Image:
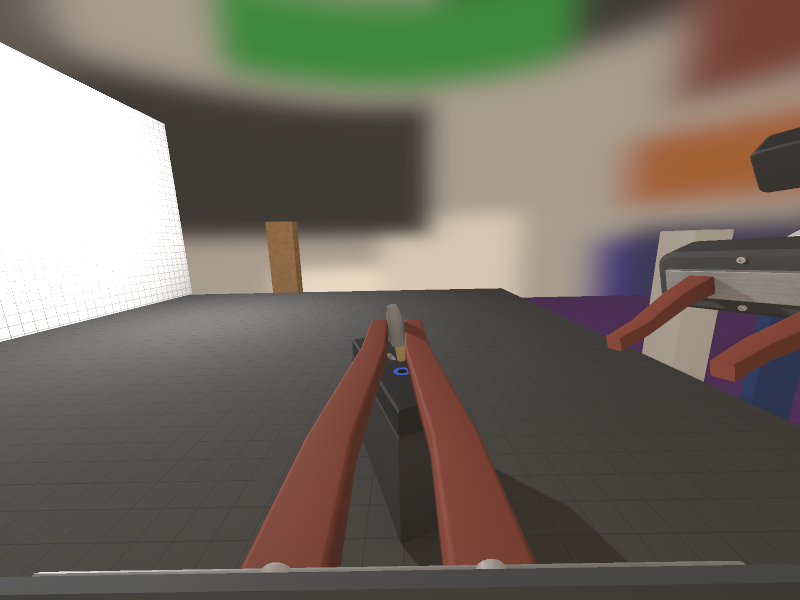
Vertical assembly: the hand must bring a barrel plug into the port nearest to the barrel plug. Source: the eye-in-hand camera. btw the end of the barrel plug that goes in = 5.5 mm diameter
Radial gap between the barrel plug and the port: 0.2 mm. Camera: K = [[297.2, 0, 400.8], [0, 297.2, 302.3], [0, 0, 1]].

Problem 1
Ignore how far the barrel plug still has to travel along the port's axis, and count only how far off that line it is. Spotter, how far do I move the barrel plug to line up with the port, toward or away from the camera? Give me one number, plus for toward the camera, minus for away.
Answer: -2 mm
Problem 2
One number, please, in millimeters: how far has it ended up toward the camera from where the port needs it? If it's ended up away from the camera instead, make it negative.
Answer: +2 mm
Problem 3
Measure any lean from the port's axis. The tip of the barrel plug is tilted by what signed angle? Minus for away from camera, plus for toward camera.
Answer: -7.2°
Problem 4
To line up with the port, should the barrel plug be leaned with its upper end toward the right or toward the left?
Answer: Its upper end should be leaned toward the right.
